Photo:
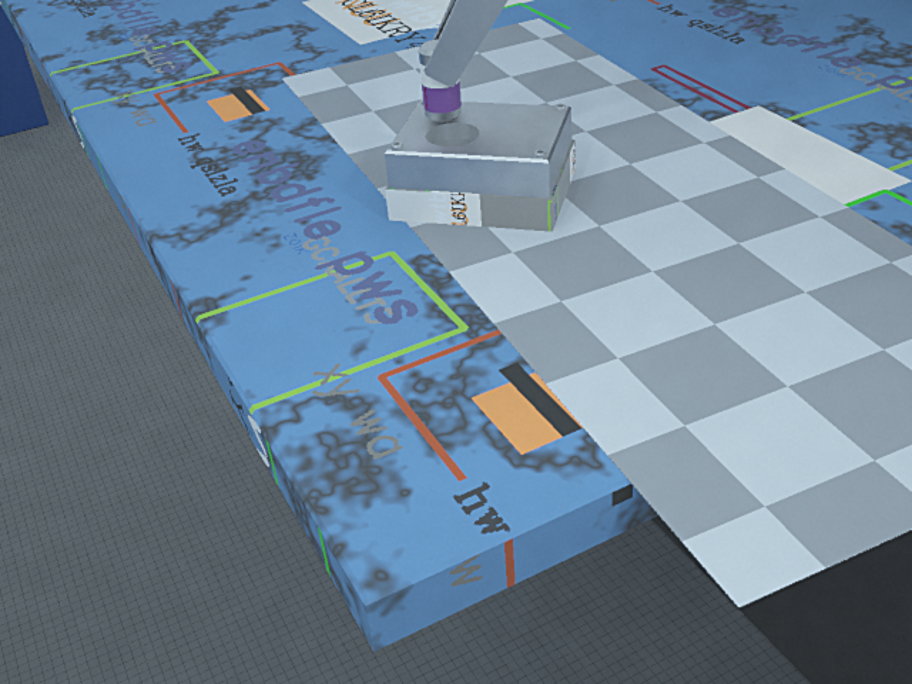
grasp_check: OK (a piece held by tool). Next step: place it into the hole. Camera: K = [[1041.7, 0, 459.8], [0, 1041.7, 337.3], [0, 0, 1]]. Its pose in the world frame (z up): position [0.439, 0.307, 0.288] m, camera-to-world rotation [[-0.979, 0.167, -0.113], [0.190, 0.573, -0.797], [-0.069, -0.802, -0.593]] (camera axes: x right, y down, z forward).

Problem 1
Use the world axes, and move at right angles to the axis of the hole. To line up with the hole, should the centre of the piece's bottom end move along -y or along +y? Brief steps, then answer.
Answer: Move right ≈ 4.2 mm, along [-0.99, 0.15, 0.00]
Move farther from the camera ≈ -20.5 mm, along [-0.15, -0.99, 0.00]
y: 4.2 × 0.15 + -20.5 × -0.99 = 20.9 mm
Answer: +y
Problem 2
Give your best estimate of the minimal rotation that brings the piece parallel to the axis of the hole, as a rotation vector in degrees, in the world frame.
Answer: [0, 0, 0]
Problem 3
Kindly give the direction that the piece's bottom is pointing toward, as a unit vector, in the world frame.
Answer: [0.00, 0.00, -1.00]
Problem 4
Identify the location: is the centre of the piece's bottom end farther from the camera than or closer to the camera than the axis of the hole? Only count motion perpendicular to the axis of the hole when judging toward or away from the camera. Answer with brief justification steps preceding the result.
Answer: Bottom at [443, 115], hole at [452, 134]
Gap along the axis ≈ 2.1 mm
Pushed straight in, it lands at [443, 119]
Its miss has a component of 16.0 px farther from the camera
Scale that way ≈ 0.78 px/mm
Offset = 16.0 / 0.78 = 20.5 mm
Answer: farther
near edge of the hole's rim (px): [453, 146]
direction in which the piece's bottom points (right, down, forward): [0.07, 0.80, 0.59]
